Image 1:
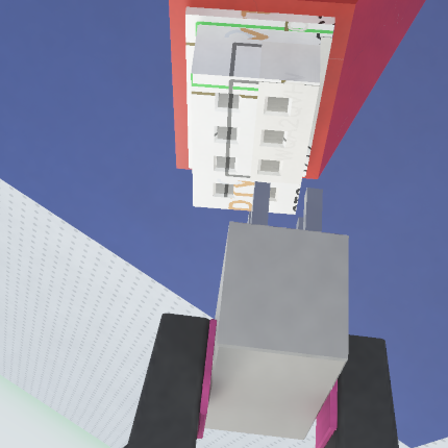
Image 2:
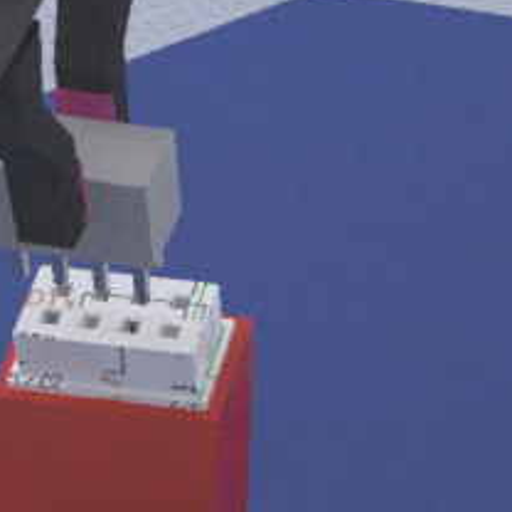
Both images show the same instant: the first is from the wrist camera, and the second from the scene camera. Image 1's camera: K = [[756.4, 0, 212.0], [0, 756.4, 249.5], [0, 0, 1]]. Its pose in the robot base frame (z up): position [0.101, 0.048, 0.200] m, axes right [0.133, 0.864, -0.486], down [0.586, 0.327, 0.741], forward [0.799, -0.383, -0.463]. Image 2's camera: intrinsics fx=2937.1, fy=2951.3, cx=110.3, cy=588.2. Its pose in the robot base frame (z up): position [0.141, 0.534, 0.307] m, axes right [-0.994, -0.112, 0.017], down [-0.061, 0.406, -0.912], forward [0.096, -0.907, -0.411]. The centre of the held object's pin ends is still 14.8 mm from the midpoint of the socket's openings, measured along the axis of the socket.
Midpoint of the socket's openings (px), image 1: (248, 152)
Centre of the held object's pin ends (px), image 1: (277, 232)
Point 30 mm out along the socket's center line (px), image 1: (236, 303)
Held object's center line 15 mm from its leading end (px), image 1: (271, 311)
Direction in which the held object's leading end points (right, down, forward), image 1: [0.10, -0.84, 0.53]
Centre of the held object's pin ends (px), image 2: (88, 269)
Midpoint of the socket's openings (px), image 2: (115, 309)
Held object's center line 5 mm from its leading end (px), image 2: (86, 249)
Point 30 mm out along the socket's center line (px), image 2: (100, 188)
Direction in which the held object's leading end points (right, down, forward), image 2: [0.09, 0.68, 0.73]
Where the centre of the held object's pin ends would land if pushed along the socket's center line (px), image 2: (96, 327)
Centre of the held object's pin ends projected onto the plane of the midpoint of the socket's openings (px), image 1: (280, 162)
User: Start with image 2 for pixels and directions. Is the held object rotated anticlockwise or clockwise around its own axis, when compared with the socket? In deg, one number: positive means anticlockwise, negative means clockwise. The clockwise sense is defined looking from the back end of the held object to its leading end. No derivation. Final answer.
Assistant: -3
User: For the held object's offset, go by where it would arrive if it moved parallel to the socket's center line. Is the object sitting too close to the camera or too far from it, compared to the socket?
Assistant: Too close
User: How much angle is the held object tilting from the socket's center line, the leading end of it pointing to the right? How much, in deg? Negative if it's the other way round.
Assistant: -1
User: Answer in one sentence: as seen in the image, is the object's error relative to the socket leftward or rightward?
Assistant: Its error is leftward.
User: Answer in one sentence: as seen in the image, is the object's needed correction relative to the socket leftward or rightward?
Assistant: Its needed correction is rightward.
